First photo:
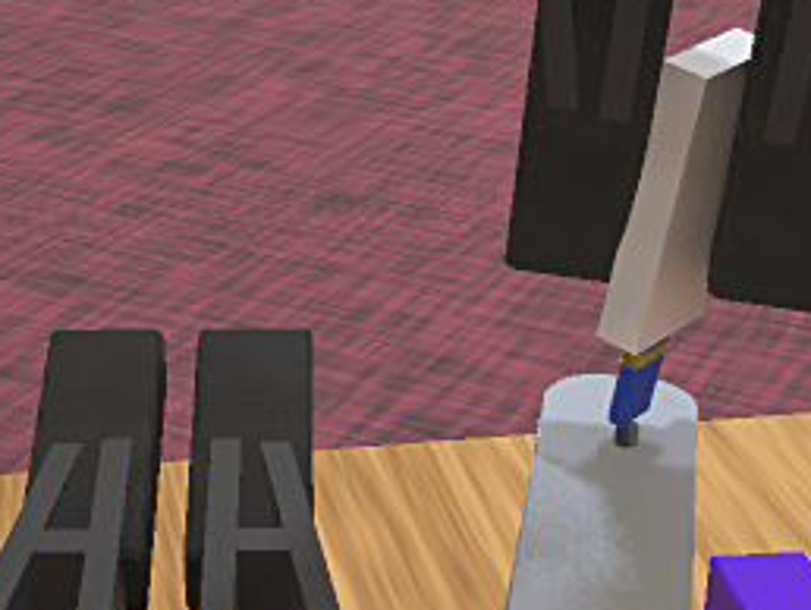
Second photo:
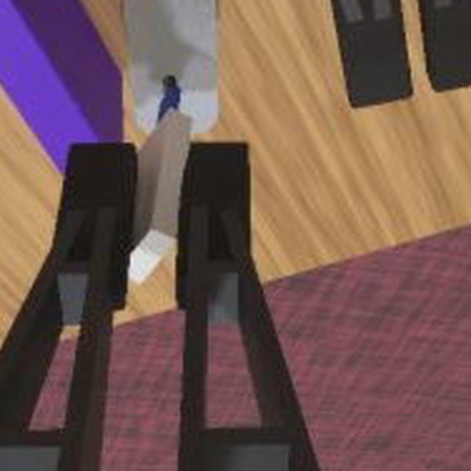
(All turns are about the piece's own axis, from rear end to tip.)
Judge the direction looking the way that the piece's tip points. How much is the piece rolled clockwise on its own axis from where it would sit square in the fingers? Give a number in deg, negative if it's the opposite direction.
30
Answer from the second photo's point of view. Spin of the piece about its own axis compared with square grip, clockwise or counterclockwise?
clockwise
